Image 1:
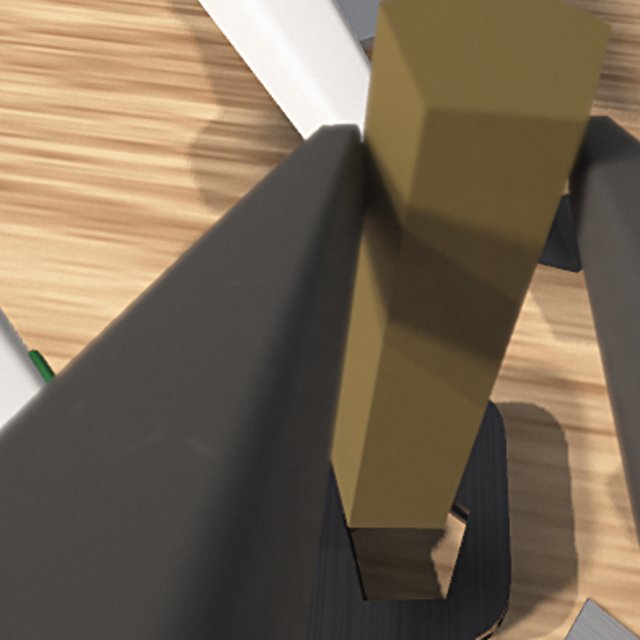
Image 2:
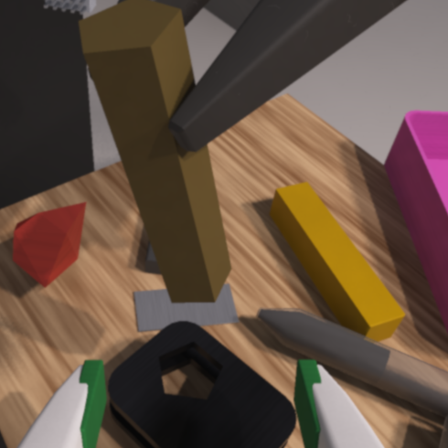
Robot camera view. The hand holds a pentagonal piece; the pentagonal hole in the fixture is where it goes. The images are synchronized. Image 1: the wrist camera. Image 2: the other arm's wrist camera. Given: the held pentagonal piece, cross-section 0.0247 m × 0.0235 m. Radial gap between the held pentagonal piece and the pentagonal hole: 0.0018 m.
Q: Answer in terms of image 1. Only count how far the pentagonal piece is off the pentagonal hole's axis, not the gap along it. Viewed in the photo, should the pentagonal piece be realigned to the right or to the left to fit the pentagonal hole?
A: Left
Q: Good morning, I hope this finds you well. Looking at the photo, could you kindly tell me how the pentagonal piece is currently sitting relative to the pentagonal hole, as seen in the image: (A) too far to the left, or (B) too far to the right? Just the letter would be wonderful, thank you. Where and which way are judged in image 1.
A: B
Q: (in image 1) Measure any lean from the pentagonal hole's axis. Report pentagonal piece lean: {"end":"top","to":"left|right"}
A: {"end":"top","to":"right"}
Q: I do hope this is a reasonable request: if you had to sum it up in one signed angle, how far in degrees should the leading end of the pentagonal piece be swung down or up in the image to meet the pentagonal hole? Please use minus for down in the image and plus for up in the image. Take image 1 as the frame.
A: +10°
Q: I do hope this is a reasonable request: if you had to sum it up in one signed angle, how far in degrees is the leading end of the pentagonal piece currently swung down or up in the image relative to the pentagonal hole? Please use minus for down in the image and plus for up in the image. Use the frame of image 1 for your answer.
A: -10°
